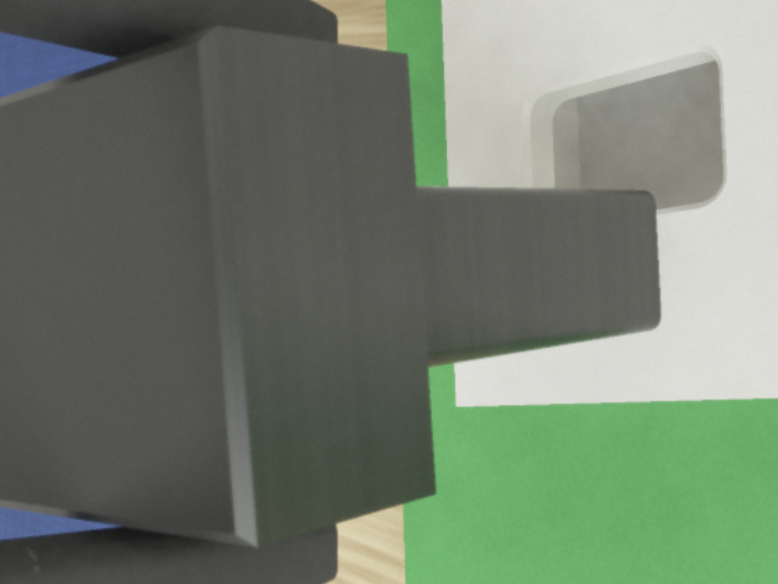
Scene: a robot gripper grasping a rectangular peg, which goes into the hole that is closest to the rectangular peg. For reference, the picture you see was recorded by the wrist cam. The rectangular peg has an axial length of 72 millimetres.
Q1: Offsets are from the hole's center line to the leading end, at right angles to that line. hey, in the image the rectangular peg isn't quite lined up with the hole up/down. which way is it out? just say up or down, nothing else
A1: down
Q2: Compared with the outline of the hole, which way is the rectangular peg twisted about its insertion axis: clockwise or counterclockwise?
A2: It's twisted clockwise.
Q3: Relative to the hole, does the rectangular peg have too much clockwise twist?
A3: Yes.
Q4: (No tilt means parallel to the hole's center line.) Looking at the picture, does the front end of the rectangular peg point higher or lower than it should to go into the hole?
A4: higher
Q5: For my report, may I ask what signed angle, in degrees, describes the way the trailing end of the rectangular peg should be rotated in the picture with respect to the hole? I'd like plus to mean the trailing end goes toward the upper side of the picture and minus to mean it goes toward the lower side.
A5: +5°
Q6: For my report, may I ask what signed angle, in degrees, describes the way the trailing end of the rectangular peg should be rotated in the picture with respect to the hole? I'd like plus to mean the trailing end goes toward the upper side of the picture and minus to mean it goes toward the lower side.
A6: +5°
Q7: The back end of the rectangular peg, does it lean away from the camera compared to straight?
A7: No
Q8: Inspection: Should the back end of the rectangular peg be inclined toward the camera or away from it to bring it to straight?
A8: The back end should be inclined 5° away from the camera.
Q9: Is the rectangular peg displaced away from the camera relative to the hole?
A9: No
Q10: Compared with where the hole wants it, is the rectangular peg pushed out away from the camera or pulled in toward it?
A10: Pulled in
